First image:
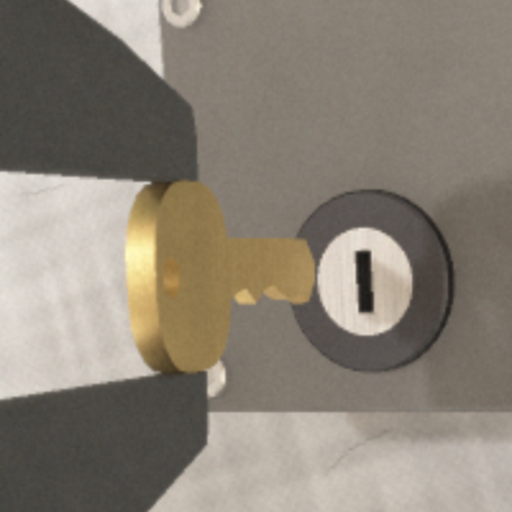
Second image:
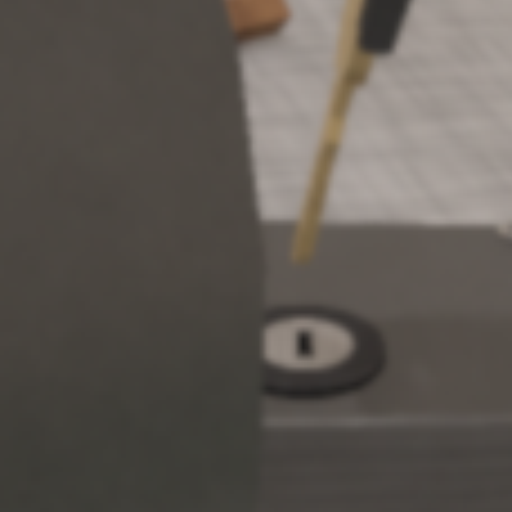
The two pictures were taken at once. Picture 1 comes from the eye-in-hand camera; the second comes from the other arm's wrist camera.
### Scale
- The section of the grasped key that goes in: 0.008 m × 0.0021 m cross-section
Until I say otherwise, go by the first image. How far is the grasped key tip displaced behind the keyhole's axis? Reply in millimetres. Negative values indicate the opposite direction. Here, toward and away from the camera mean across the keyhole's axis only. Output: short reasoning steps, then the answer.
The first image: tip at [306, 271], keyhole at [364, 281]
The second image: tip at [299, 260], keyhole at [304, 343]
Let g be the gap along the axis, d the offset away from the first image's camera, and s the offset downward in the first image
s ≈ -2.3 mm
In the first image it looks 7.0 mm out along the axis: 0.48 g + 0.88 d + 0.01 s = 7.0
In the second image it looks 12.3 mm out along the axis: 0.85 g - 0.06 d - 0.52 s = 12.3
Solving: g = 13.1 mm, d = 0.8 mm
=> 0.8
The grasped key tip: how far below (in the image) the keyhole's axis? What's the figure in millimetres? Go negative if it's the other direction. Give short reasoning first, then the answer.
Tip at [306, 271], keyhole at [364, 281]
Gap along the axis ≈ 13.1 mm
Pushed straight in, it lands at [357, 265]
Its miss has a component of 17.3 px toward the top of the picture
Scale that way ≈ 7.66 px/mm
Offset = 17.3 / 7.66 = 2.3 mm
=> -2.3
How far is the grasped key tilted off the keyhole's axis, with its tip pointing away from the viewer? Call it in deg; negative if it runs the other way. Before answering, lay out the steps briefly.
Tip at [306, 271]
30 mm back along its center line: [215, 275]
If it were straight, that would be at [169, 288]
The difference has a component of 44.1 px toward the viewer
At about 7.59 px/mm, that's 44.1 / 7.59 = 5.8 mm
Its back end leans asin(5.8 / 30) = 11° that way, so its tip points away from the viewer
=> 11
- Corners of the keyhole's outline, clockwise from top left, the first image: [354, 250], [370, 249], [374, 313], [358, 313]
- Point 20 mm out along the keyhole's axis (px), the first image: [285, 292]
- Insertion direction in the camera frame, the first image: [0.48, -0.08, 0.87]
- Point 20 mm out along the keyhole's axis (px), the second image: [308, 225]
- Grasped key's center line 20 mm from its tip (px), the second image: [331, 137]
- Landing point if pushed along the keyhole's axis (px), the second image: [297, 336]
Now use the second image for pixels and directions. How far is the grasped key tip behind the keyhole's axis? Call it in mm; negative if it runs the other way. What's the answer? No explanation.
2.2
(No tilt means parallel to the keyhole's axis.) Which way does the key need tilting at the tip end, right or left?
Right
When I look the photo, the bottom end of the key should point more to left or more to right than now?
right
